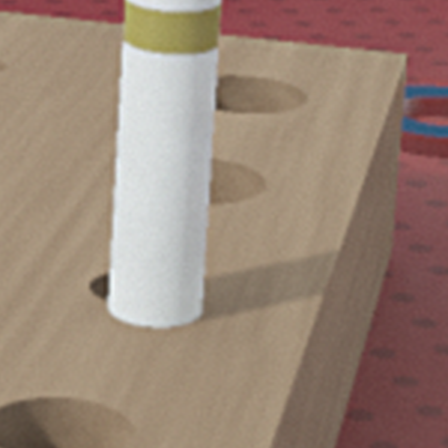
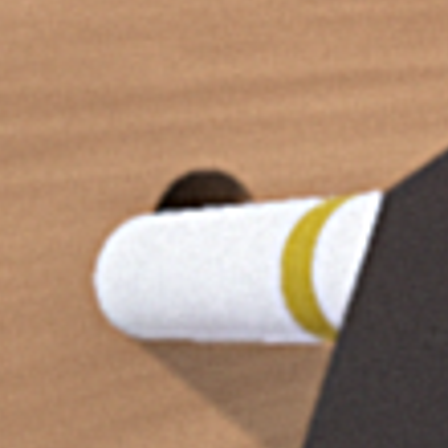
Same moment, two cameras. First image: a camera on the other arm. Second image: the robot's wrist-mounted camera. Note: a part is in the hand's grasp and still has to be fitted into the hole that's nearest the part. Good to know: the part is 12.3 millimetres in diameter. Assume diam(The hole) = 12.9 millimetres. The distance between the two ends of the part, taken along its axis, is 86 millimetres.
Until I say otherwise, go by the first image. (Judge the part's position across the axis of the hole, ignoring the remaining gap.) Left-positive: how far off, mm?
-2.7 mm
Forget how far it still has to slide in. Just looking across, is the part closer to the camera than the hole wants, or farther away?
closer
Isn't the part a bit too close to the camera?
Yes
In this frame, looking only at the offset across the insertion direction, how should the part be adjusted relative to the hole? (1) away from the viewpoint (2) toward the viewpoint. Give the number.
1
